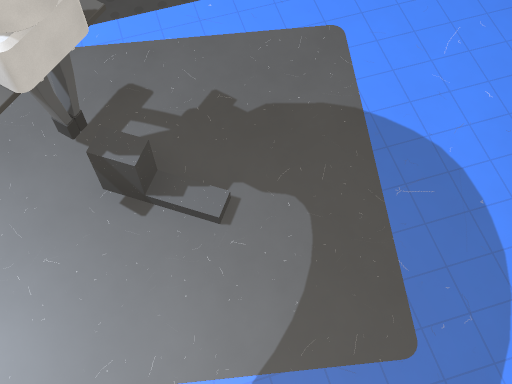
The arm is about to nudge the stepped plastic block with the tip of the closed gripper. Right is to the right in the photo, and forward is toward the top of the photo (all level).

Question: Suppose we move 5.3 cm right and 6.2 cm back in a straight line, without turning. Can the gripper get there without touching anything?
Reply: No
